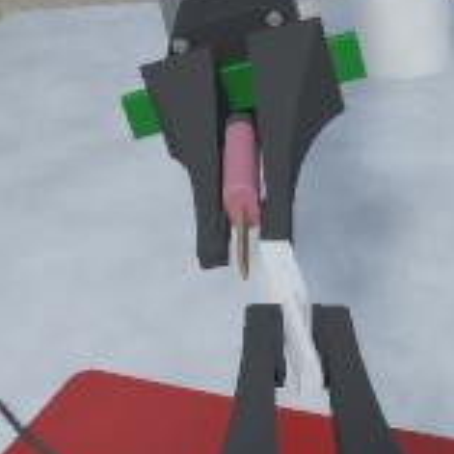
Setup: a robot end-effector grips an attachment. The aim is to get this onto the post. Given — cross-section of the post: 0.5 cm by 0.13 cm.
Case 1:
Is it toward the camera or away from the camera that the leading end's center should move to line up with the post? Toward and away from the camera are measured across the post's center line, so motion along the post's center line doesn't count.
Away
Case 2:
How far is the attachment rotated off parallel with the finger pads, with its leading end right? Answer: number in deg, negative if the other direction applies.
-5.5
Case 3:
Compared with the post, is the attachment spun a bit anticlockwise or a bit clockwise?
clockwise
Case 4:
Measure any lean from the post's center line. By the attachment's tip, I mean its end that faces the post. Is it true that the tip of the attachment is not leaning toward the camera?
Yes
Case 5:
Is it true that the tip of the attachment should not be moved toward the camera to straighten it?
No
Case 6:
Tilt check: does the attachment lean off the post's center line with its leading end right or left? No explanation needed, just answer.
Left
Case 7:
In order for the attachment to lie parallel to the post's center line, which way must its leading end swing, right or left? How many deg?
Right, 5.5 degrees
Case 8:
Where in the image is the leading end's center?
(273, 263)
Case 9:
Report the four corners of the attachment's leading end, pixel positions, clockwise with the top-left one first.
(259, 241), (289, 240), (287, 284), (258, 284)
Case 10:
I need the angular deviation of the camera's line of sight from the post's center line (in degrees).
29.0 degrees
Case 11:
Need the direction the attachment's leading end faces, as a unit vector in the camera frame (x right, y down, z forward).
[-0.08, -0.42, 0.91]
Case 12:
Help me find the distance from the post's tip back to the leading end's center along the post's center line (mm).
3.1 mm
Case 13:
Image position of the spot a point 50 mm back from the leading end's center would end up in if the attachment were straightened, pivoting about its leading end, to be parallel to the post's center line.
(282, 401)
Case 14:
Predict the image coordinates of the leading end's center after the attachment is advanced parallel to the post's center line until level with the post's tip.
(273, 256)
